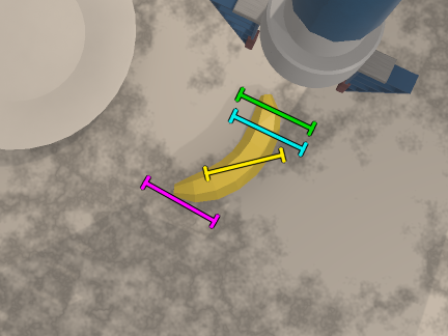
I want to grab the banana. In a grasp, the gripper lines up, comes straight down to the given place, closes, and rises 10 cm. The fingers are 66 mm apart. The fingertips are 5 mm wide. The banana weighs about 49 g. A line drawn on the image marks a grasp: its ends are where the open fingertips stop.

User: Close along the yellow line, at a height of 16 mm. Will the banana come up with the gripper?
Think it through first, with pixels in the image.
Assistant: Open fingertips: [206, 173] and [282, 155]
Way in: a finger hits the banana at [207, 176].
Answer: No
